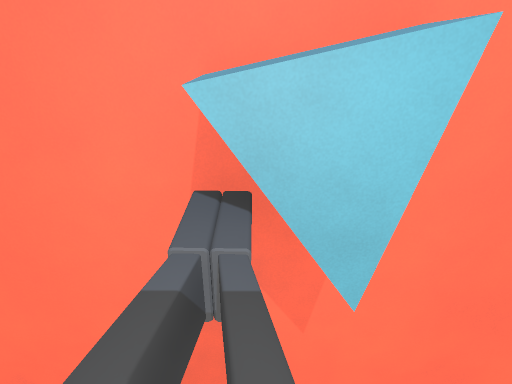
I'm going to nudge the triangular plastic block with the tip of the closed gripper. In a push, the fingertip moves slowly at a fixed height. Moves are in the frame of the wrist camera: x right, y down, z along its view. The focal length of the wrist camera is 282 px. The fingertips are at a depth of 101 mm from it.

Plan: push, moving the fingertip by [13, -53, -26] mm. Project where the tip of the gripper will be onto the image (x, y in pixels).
[261, 32]

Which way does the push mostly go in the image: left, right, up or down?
up

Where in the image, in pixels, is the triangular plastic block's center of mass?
[329, 147]

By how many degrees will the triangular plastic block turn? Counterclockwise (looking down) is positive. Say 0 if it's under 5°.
-37
